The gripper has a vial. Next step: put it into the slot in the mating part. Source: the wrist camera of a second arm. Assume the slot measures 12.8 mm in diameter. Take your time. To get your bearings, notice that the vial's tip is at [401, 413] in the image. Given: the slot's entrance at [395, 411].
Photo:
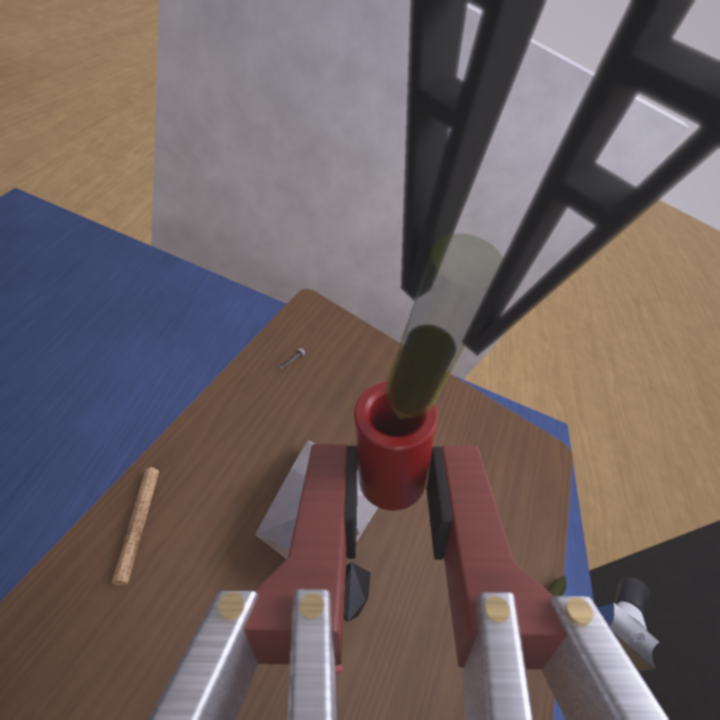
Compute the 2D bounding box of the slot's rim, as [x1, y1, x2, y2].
[368, 390, 422, 435]
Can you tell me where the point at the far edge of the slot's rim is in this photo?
[397, 390]
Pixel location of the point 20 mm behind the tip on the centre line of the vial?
[421, 366]
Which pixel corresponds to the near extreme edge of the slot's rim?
[394, 434]
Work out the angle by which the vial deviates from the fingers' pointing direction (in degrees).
0.0
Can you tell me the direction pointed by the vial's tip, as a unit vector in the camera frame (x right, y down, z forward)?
[-0.12, 0.55, 0.83]
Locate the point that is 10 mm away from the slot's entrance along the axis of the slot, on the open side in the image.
[397, 385]
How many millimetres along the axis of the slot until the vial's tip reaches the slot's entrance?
3.1 mm
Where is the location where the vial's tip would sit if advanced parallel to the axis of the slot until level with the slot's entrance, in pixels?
[400, 421]
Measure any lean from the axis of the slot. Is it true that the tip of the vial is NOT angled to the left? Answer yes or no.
no
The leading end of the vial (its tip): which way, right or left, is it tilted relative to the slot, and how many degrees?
Left, 9.3°
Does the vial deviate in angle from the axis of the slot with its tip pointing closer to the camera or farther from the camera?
farther
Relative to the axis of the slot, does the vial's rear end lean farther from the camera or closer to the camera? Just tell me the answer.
closer
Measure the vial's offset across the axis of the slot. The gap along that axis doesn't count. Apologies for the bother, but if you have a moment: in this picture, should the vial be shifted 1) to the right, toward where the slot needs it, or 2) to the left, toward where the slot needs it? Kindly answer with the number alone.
2
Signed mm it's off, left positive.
-1.4 mm
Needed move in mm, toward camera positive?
-2.5 mm
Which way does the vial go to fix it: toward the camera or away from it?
Away from the camera, 2.5 mm.
